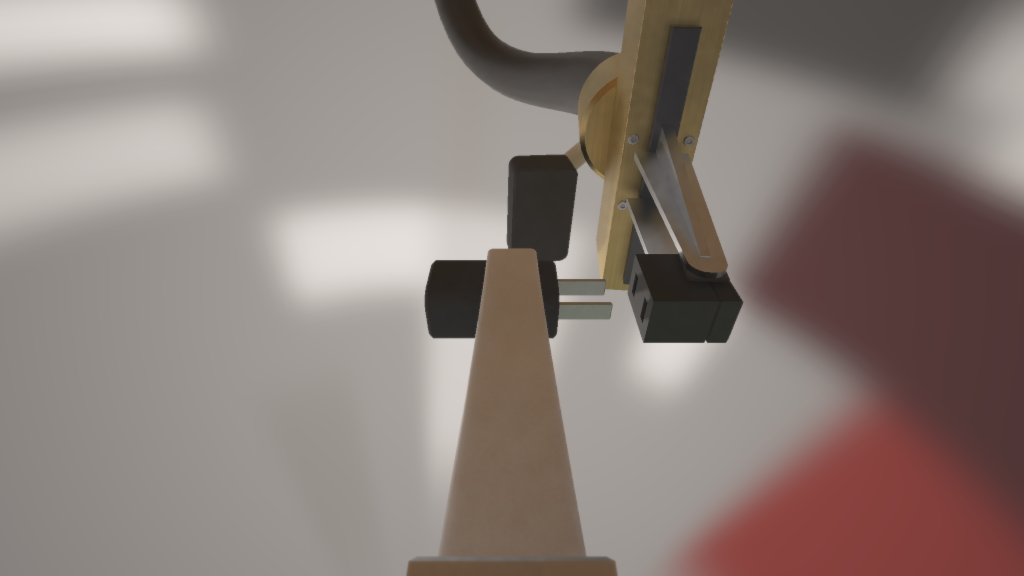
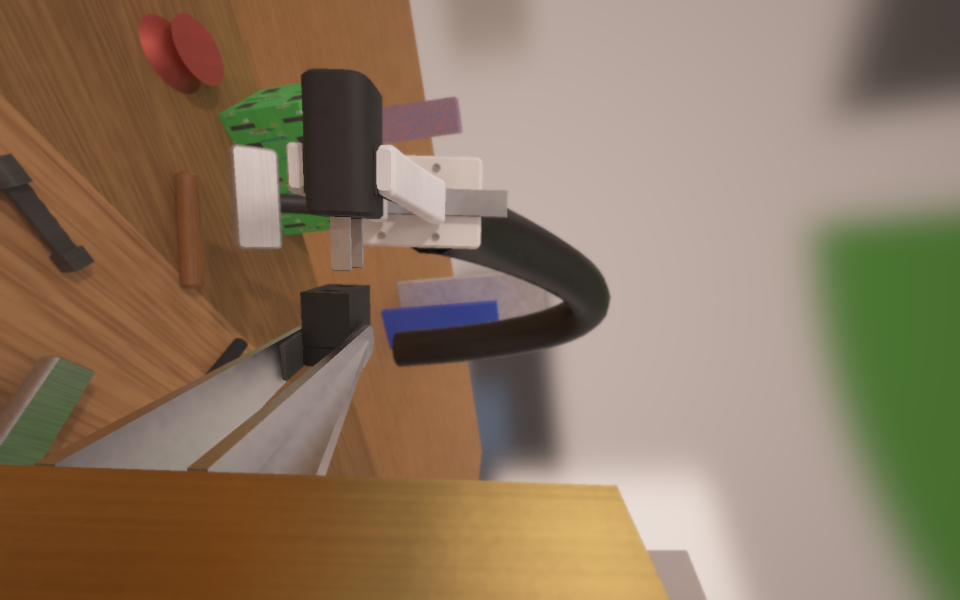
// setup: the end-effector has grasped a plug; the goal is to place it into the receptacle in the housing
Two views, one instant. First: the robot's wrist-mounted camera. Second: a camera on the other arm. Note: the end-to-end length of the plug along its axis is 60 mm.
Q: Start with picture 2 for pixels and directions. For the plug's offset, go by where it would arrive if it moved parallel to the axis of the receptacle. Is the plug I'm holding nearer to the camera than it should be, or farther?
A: It's nearer than it should be.
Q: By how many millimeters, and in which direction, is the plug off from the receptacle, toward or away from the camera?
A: 9 mm toward the camera
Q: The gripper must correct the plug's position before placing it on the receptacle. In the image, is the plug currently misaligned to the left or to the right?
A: To the right
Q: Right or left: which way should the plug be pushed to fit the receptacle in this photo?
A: It should be pushed to the left.
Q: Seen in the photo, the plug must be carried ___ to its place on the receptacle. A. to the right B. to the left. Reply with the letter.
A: B
